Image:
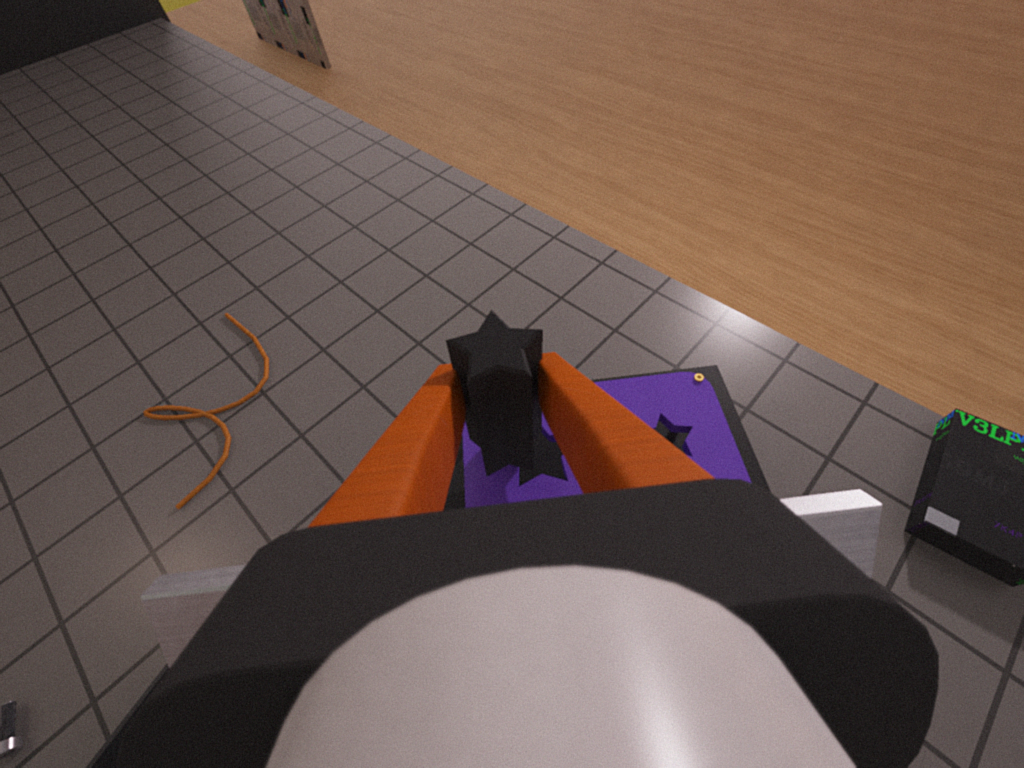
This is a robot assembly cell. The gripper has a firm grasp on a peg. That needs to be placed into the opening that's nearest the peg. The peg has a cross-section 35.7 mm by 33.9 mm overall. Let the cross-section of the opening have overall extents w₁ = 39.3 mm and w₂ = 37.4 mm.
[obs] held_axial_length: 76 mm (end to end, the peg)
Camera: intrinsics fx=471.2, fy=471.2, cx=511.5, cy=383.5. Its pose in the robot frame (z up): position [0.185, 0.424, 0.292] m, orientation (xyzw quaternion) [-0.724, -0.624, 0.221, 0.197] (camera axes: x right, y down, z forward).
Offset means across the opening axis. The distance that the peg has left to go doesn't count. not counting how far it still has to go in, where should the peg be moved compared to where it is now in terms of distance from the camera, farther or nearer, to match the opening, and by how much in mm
nearer, 2 mm
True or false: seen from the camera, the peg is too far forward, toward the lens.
False
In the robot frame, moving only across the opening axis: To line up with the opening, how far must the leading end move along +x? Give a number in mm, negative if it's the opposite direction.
2
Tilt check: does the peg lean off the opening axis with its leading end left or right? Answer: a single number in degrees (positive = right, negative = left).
-2
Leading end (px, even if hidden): [507, 446]
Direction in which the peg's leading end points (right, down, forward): [0.05, 0.58, 0.81]
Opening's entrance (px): [538, 452]
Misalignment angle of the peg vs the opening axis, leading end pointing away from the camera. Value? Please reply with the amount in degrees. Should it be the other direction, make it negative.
-1
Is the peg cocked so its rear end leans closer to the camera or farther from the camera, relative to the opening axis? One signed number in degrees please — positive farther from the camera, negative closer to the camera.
1
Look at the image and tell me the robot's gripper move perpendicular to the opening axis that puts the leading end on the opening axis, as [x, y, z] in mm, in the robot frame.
[2.0, 15.1, 0.0]
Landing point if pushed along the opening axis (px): [508, 453]
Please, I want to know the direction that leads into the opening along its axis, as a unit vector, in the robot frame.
[0.00, 0.00, -1.00]
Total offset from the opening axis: 15 mm
